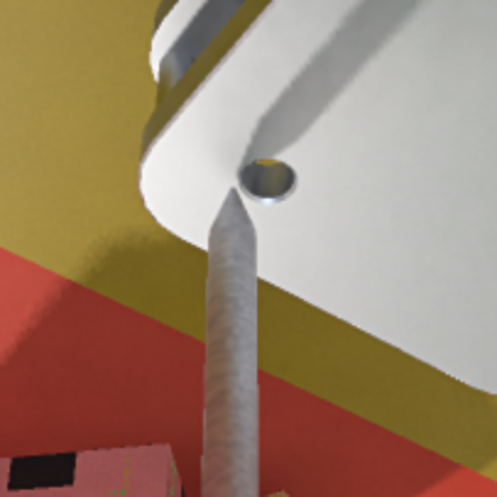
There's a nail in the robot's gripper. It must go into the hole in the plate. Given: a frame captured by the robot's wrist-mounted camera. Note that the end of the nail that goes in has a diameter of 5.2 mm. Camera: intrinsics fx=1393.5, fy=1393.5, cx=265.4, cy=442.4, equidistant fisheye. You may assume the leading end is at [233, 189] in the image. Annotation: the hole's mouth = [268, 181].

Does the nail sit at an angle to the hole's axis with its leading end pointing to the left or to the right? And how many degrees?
0.5° left
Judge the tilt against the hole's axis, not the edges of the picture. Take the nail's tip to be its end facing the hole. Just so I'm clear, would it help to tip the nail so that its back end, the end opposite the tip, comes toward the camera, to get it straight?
No
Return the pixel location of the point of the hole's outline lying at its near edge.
[268, 161]
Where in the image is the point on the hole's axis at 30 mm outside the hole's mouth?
[268, 378]
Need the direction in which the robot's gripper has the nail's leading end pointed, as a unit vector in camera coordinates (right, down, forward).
[-0.01, -0.75, 0.66]
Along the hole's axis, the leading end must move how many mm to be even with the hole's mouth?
1.1 mm
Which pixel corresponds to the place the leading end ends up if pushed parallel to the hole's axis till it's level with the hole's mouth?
[233, 183]
